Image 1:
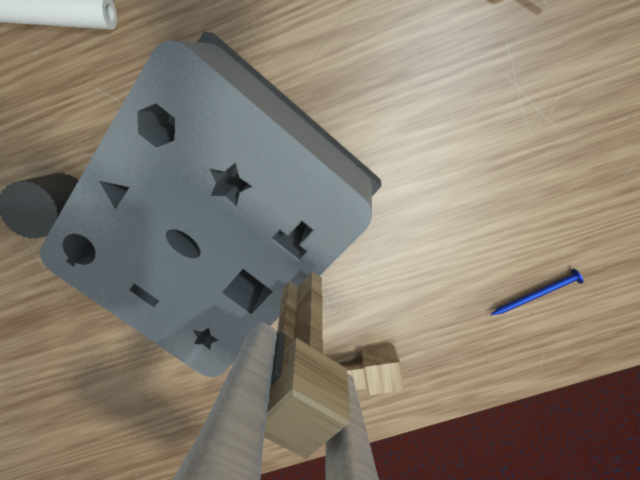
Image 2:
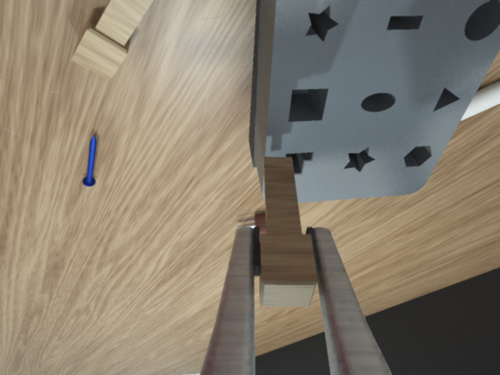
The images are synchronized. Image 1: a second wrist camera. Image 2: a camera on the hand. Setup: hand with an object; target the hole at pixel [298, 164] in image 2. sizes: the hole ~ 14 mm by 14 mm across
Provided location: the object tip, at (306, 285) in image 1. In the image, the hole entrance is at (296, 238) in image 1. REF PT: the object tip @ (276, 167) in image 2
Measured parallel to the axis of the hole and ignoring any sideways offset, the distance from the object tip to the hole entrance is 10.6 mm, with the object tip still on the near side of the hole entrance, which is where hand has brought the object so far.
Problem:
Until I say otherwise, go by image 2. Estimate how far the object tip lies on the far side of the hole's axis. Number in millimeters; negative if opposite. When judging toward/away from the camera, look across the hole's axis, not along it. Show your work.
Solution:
Image 2: tip at (276, 167), hole at (298, 164)
Image 1: tip at (306, 285), hole at (296, 238)
Let g be the gap along the axis, d the offset away from image 2's camera, and s the offset to the right in image 2
s ≈ -10.5 mm
In image 2 it looks -2.0 mm out along the axis: 0.68 g + 0.73 d + 0.03 s = -2.0
In image 1 it looks 15.5 mm out along the axis: 0.43 g - 0.9 d + 0.01 s = 15.5
Solving: g = 10.7 mm, d = -12.2 mm
=> -12.2

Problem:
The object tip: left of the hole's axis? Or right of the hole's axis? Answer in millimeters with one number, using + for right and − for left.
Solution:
-10.5

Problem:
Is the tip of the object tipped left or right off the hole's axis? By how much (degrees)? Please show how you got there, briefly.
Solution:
Tip at (276, 167)
50 mm back along its center line: (284, 258)
If it were straight, that would be at (301, 255)
The difference has a component of 17.0 px left
At about 2.69 px/mm, that's 17.0 / 2.69 = 6.3 mm
Its rear end leans asin(6.3 / 50) = 7° that way, so its tip points right
=> 7 deg right

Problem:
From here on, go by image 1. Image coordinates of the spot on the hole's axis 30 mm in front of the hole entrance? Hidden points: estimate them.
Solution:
(281, 274)

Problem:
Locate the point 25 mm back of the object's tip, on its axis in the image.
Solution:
(304, 326)

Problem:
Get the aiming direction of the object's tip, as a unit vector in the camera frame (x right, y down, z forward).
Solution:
[0.00, -0.46, 0.89]

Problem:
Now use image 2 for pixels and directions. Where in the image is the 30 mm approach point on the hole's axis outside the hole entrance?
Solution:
(312, 206)

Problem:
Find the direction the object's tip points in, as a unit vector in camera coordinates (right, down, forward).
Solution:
[0.00, -0.72, 0.69]

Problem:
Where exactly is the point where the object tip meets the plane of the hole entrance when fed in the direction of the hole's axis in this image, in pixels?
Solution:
(273, 153)

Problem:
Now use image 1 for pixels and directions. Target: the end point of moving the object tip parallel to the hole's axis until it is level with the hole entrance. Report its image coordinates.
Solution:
(310, 272)

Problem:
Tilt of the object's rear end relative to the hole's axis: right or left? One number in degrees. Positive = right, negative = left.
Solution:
+7

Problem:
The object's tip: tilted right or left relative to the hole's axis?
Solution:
left
